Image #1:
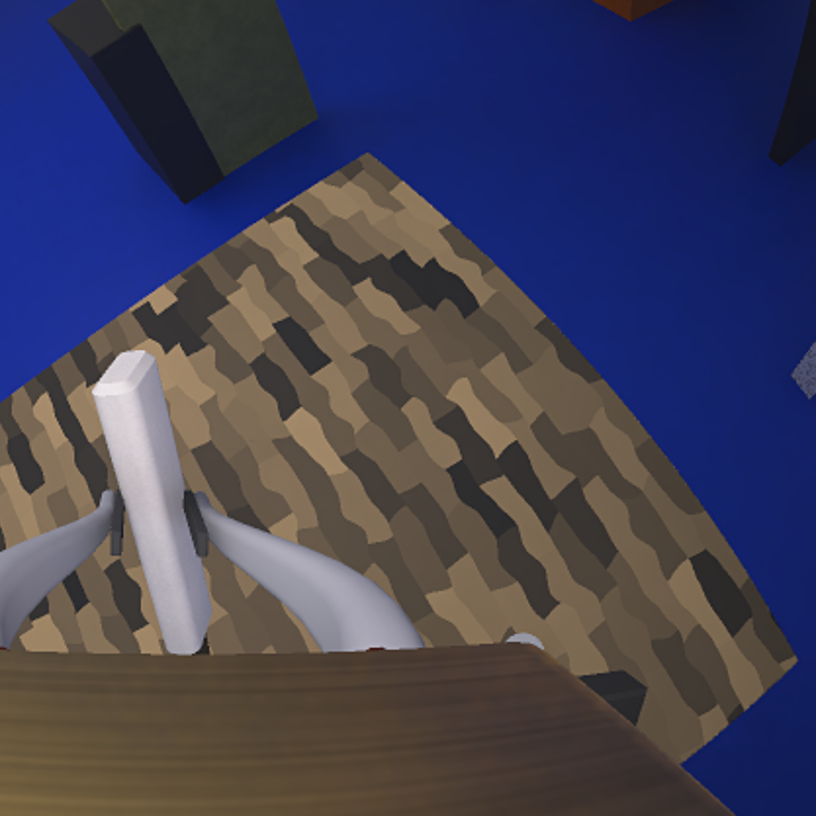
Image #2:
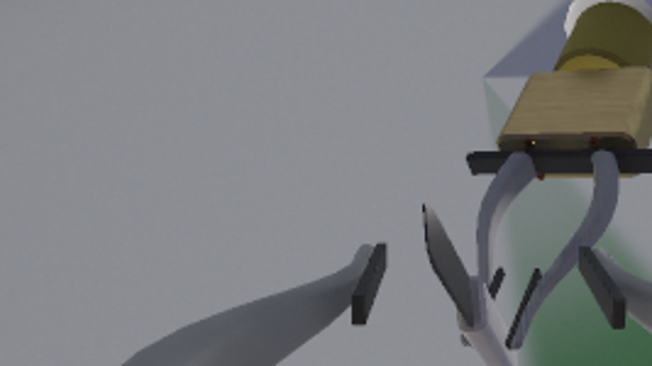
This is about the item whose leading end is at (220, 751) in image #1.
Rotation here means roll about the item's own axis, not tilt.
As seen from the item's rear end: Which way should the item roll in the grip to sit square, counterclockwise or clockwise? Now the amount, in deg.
counterclockwise, 17°
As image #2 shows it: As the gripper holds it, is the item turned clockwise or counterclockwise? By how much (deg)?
counterclockwise, 17°
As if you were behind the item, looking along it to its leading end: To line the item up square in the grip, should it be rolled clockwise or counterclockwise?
counterclockwise
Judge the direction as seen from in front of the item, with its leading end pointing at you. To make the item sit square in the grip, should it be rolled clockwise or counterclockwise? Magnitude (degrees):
clockwise, 17°
